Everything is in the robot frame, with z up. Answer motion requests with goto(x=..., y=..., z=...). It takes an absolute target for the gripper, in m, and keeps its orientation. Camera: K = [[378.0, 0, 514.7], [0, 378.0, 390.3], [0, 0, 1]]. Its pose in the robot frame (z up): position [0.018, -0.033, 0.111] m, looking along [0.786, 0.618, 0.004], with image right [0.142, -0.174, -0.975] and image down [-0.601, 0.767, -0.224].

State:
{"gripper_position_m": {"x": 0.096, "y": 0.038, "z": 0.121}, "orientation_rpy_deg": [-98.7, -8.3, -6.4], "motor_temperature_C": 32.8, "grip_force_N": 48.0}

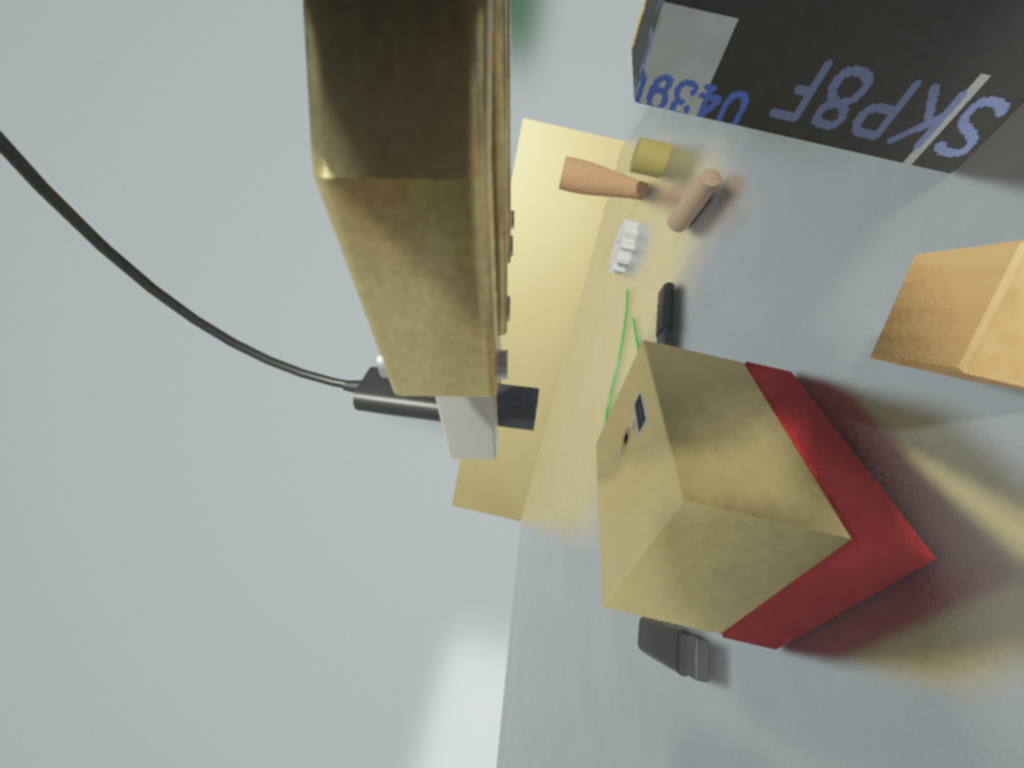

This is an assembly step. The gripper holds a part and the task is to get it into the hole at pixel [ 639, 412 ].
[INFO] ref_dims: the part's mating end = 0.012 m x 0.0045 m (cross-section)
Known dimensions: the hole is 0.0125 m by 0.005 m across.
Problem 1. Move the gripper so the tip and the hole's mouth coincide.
goto(x=0.106, y=0.039, z=0.091)
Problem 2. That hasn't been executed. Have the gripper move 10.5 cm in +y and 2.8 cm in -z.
goto(x=0.096, y=0.143, z=0.093)
